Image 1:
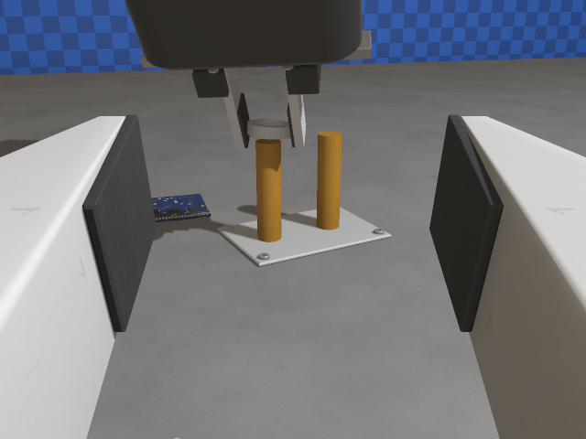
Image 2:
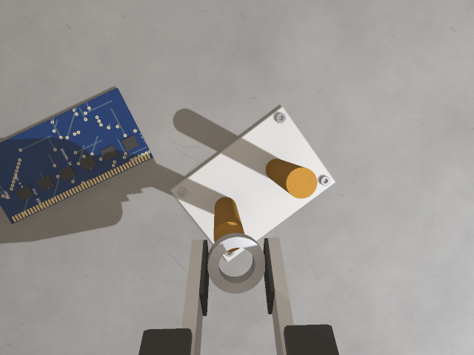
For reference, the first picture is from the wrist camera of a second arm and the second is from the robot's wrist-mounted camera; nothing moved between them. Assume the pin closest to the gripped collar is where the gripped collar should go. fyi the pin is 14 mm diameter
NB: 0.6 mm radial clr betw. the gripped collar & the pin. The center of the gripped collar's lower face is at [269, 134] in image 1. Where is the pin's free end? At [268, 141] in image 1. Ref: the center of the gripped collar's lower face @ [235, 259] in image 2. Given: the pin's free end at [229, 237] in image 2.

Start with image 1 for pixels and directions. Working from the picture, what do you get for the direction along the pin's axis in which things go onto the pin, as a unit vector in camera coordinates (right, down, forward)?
[0.00, 0.94, 0.35]

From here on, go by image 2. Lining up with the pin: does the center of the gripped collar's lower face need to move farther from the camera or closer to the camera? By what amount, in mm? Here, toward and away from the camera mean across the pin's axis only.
8.7 mm closer

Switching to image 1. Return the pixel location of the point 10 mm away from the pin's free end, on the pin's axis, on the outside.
[267, 123]

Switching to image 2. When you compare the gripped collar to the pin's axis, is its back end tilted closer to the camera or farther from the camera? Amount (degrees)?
1 degree closer

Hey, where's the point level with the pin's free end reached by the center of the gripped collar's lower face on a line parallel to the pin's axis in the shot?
[234, 255]

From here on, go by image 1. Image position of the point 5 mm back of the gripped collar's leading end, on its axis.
[270, 125]

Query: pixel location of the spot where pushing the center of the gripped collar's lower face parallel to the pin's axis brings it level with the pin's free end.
[269, 144]

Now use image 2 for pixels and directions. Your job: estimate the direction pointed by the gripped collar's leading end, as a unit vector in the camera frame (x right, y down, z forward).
[-0.12, -0.10, 0.99]

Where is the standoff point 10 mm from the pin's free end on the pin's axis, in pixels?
[230, 244]

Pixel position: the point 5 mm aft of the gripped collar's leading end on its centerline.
[236, 264]

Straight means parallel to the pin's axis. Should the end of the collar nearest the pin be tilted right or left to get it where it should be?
right
